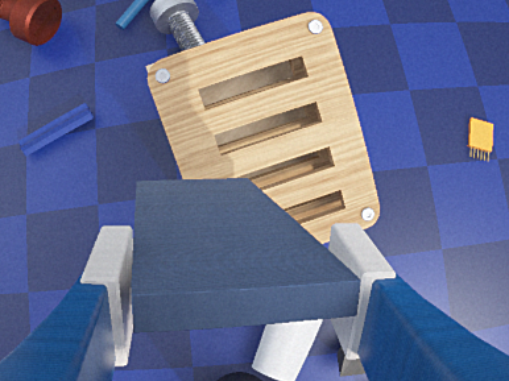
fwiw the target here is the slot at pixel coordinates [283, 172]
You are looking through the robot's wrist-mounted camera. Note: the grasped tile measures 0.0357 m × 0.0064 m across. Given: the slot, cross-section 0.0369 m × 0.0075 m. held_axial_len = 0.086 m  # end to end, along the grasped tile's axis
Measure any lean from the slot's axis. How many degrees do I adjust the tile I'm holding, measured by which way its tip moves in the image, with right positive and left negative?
6°

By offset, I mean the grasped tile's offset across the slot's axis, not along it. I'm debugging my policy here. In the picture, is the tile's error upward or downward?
Downward

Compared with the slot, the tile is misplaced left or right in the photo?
Left

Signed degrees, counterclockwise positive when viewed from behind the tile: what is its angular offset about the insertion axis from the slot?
-19

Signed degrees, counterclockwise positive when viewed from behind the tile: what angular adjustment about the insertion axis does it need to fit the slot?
+19
